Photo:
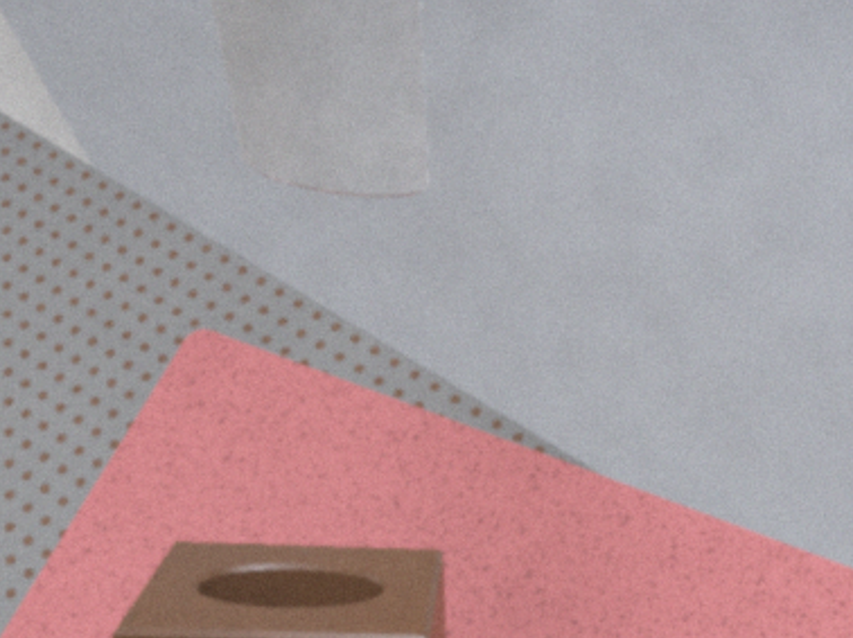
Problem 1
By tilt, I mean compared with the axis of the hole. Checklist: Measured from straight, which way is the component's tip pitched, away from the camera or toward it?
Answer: The tip is pitched 18.0° away from the camera.
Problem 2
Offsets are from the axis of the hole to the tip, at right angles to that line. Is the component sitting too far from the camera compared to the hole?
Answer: Yes
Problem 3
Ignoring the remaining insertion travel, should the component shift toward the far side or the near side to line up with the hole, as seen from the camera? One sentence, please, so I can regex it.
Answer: It should shift toward the near side.
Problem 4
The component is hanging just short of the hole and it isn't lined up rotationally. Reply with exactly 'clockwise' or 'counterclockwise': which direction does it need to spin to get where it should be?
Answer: counterclockwise
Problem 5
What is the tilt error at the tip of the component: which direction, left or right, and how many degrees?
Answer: Right, 3.2°
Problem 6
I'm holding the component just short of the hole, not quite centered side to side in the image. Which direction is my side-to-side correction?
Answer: Leftward.
